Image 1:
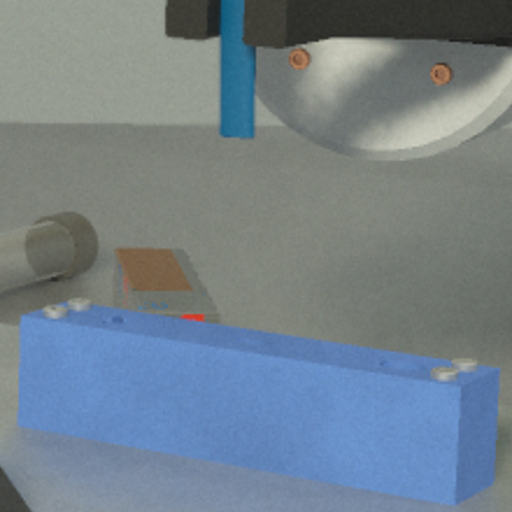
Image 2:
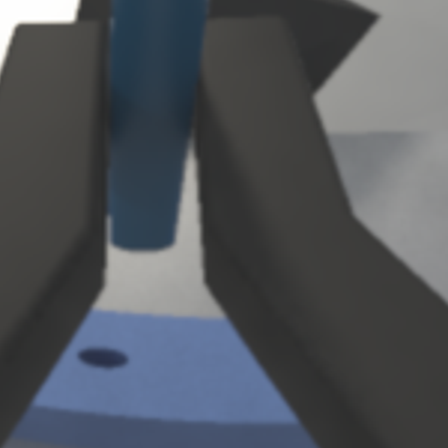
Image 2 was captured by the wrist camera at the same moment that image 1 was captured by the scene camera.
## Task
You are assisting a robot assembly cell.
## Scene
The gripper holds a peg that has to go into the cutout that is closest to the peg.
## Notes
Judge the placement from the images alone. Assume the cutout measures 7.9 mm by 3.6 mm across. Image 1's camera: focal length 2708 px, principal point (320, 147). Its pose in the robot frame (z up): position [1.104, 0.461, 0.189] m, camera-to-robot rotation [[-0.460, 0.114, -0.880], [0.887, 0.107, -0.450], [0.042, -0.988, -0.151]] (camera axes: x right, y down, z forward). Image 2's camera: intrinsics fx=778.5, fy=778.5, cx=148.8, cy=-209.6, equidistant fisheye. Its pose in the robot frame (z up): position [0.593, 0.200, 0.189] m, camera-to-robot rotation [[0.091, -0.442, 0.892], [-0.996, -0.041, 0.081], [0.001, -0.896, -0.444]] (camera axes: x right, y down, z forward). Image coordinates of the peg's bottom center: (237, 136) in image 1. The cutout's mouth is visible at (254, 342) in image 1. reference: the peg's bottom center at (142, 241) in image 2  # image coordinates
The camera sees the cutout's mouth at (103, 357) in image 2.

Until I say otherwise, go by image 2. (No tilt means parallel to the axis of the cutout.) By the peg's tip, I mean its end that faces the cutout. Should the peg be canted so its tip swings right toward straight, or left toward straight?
Right

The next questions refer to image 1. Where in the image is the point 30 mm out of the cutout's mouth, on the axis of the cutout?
(260, 193)

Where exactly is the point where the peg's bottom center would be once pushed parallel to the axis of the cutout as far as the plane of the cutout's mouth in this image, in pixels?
(229, 336)

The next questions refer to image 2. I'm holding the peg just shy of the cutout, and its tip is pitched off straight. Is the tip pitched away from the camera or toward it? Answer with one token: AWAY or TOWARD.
AWAY

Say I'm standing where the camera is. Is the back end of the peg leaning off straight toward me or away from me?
Toward

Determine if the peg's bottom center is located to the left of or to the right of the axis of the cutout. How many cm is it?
right, 0.61 cm

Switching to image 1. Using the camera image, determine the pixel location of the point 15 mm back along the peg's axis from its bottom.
(237, 61)

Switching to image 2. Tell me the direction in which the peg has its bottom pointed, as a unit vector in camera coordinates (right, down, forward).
[-0.04, 0.88, 0.47]

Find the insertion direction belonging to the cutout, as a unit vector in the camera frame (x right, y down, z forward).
[0.00, 0.90, 0.44]

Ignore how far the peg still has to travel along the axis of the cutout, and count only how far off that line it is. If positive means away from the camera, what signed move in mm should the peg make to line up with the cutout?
+1.9 mm

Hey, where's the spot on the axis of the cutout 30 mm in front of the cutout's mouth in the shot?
(92, 272)

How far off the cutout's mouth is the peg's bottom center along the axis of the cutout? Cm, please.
4.05 cm

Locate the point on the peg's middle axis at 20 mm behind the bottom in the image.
(149, 141)

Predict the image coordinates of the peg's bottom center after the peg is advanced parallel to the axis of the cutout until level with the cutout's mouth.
(143, 366)

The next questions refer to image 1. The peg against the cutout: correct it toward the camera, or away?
toward the camera

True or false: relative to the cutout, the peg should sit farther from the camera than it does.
False
